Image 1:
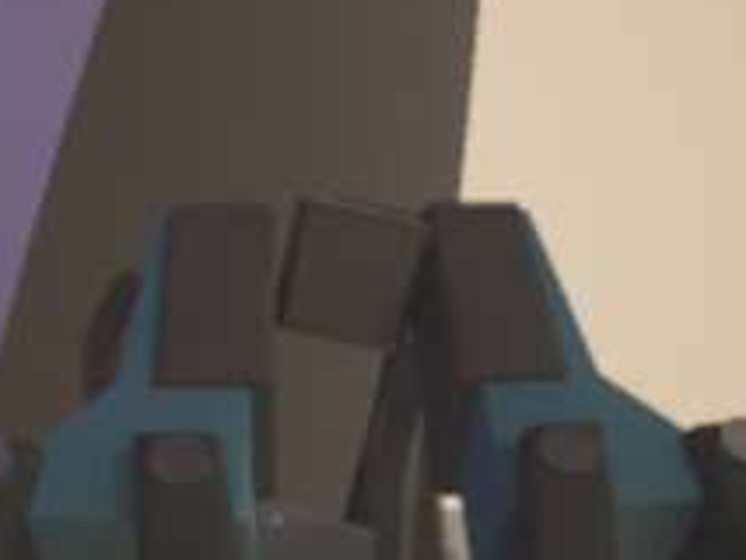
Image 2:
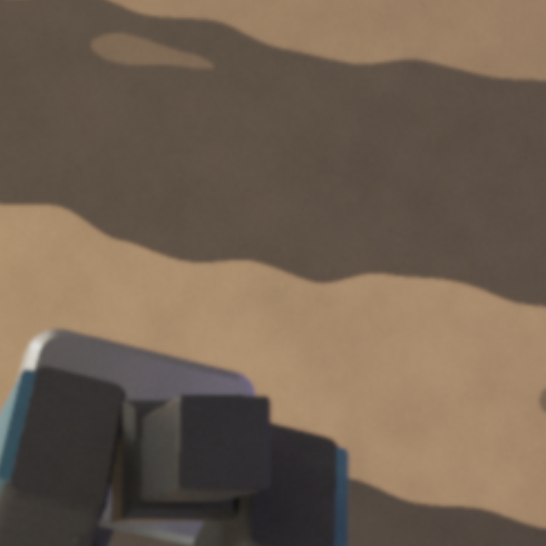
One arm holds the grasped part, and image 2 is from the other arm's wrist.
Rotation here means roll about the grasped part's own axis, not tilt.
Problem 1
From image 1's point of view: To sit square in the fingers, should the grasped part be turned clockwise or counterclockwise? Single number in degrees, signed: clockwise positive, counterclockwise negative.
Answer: -13
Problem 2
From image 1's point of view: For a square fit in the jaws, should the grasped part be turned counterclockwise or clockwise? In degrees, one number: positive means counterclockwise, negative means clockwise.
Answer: 13
